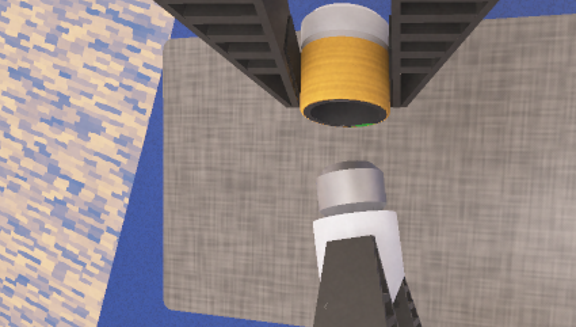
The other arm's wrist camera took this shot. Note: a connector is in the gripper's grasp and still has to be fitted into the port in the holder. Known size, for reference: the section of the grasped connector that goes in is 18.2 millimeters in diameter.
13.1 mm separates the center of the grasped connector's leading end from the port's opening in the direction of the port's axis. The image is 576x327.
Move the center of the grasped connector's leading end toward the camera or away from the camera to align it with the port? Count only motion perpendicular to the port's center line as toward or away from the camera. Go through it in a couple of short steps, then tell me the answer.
Tip at (348, 166), port at (345, 114)
Gap along the axis ≈ 13.1 mm
Pushed straight in, it lands at (348, 118)
Its miss has a component of 4.4 px away from the camera
Scale that way ≈ 1.22 px/mm
Offset = 4.4 / 1.22 = 3.6 mm
Final answer: toward
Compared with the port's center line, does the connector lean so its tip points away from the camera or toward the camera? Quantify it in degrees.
away, 1°
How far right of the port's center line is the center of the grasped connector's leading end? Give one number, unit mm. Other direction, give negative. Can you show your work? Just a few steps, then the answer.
Tip at (348, 166), port at (345, 114)
Gap along the axis ≈ 13.1 mm
Pushed straight in, it lands at (348, 118)
Its miss has a component of 3.0 px right
Scale that way ≈ 3.77 px/mm
Offset = 3.0 / 3.77 = 0.8 mm
Final answer: 0.8
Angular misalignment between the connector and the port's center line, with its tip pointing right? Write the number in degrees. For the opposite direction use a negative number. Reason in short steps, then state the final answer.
Tip at (348, 166)
10 mm back along its center line: (353, 203)
If it were straight, that would be at (348, 203)
The difference has a component of 4.8 px right
At about 3.74 px/mm, that's 4.8 / 3.74 = 1.3 mm
Its tail end leans asin(1.3 / 10) = 7° that way, so its tip points left
Final answer: -7
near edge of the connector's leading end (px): (348, 160)
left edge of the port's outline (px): (310, 113)
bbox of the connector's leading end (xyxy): [324, 160, 371, 172]
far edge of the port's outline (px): (345, 125)
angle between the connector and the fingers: 0°
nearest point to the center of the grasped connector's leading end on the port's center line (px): (345, 163)
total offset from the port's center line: 3.7 mm
